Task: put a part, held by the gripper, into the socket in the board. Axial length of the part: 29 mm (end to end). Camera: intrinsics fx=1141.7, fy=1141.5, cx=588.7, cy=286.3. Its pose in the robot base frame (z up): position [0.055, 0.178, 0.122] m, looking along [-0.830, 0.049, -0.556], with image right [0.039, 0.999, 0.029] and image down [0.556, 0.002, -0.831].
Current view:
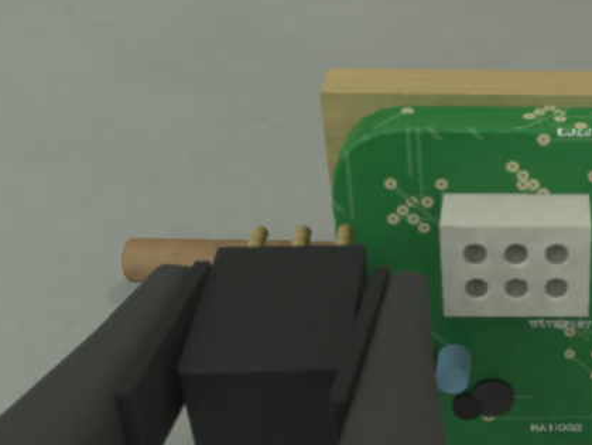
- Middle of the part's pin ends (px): (305, 249)
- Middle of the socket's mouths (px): (516, 272)
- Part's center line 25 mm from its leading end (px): (275, 384)
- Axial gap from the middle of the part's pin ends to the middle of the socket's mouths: 3 mm
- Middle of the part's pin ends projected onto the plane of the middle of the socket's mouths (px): (309, 238)
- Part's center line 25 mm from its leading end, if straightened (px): (265, 379)
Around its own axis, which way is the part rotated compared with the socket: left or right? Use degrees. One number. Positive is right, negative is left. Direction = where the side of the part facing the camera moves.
0
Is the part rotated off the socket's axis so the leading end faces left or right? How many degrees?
Left, 3°
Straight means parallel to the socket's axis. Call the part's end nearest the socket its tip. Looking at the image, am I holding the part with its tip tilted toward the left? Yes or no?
Yes
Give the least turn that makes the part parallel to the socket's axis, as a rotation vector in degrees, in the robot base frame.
[0, -2, -2]
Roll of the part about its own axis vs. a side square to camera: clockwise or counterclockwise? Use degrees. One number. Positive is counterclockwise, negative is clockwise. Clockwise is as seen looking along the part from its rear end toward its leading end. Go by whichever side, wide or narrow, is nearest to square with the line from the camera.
16
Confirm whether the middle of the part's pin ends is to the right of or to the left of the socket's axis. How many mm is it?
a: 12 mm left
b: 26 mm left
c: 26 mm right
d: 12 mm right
b
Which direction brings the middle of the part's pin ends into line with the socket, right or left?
Right
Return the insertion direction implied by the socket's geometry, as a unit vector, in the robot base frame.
[-1.00, 0.00, 0.00]
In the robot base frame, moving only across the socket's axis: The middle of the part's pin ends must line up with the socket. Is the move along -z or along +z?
-z
